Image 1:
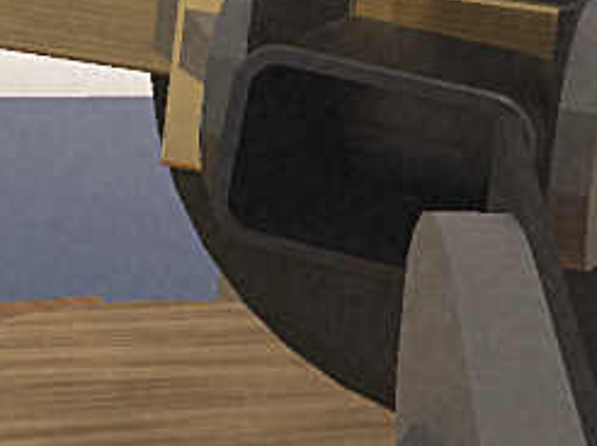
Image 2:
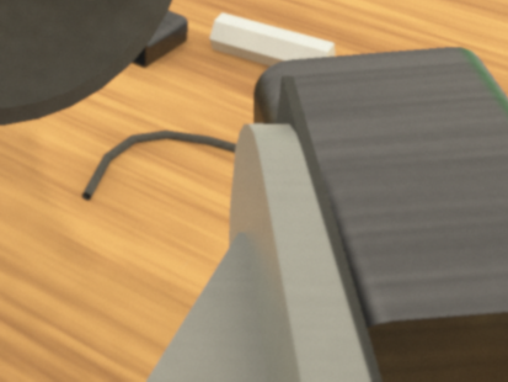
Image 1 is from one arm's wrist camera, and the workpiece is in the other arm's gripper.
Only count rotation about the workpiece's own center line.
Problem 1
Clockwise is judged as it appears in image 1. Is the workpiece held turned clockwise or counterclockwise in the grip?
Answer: Clockwise

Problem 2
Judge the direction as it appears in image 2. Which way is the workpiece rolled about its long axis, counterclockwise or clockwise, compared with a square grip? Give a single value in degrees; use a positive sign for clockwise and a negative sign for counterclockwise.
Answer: -5

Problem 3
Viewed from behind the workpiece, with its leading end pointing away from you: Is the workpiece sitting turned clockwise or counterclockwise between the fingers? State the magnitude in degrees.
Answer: 5° counterclockwise
